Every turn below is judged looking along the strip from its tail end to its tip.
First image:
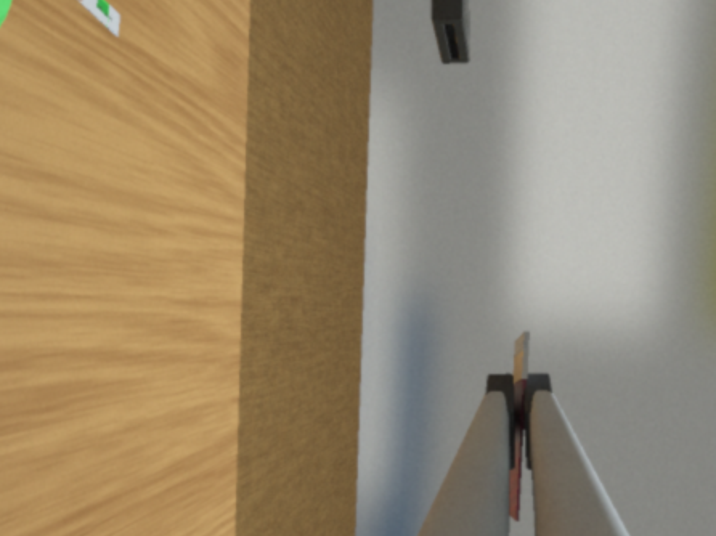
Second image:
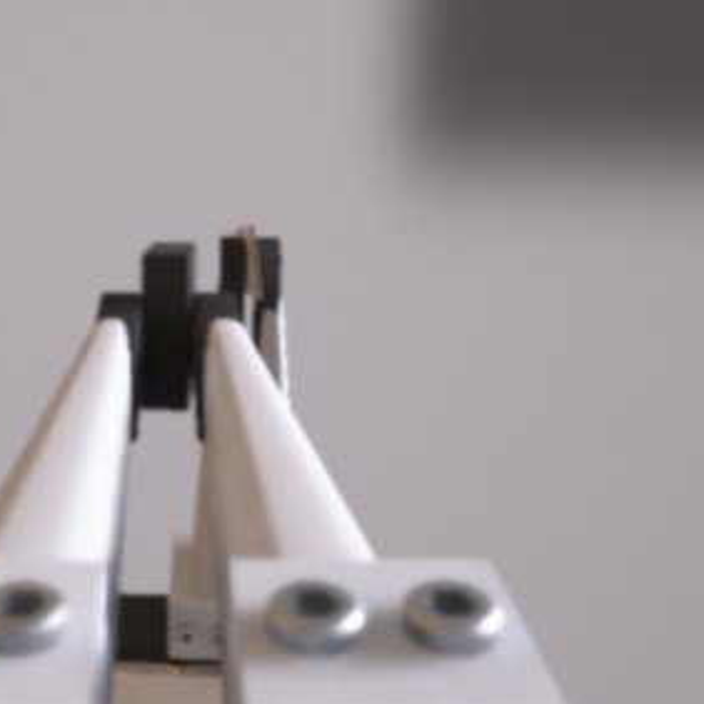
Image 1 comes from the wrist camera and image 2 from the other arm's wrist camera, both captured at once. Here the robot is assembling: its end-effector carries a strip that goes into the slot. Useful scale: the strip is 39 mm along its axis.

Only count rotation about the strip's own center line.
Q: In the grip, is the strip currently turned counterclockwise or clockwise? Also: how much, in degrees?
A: 7.5 degrees clockwise
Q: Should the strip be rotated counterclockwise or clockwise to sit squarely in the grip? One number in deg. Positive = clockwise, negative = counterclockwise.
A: -7.5
